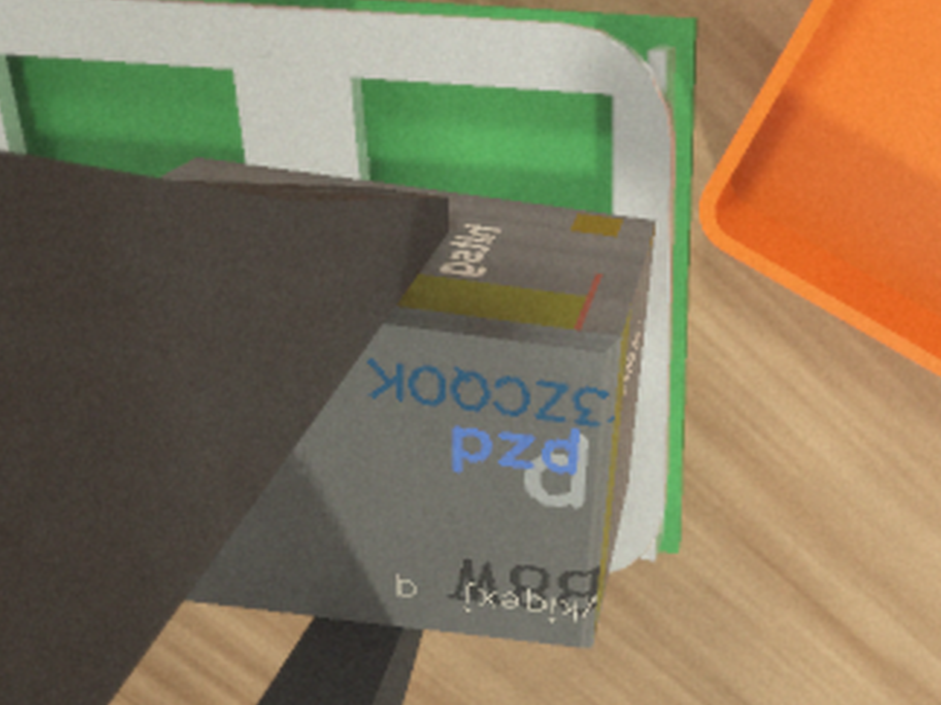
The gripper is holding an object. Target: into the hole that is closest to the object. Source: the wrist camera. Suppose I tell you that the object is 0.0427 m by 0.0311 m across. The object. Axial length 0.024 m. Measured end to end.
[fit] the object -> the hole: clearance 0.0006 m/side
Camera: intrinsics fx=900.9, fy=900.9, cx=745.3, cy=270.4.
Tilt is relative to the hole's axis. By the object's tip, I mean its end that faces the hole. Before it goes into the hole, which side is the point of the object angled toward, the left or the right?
It's angled toward the left.

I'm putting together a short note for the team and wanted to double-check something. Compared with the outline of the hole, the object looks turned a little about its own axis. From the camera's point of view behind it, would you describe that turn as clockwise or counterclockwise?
Clockwise

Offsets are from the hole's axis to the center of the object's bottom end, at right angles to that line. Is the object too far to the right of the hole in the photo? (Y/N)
Y

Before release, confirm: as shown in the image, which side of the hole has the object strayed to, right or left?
Right

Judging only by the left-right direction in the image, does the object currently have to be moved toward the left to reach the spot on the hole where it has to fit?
Yes

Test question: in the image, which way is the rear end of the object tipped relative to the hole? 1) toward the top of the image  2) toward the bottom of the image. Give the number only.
2

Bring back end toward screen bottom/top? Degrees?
Toward screen top, 6°

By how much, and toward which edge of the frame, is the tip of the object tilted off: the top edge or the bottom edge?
6° toward the top edge
